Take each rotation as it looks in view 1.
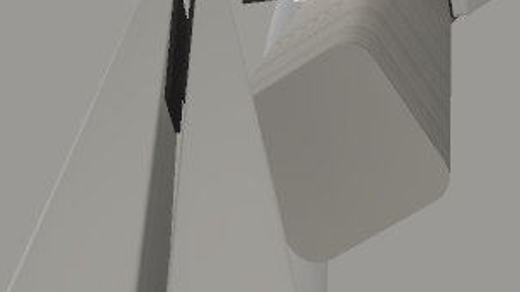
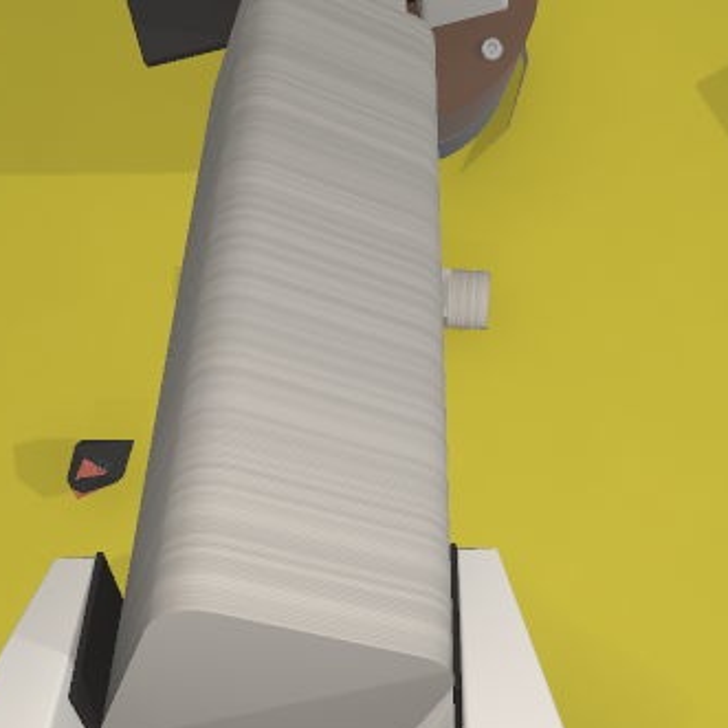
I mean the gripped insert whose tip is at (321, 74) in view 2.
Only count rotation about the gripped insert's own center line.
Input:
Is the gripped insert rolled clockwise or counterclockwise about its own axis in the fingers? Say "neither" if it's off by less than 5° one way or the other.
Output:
counterclockwise
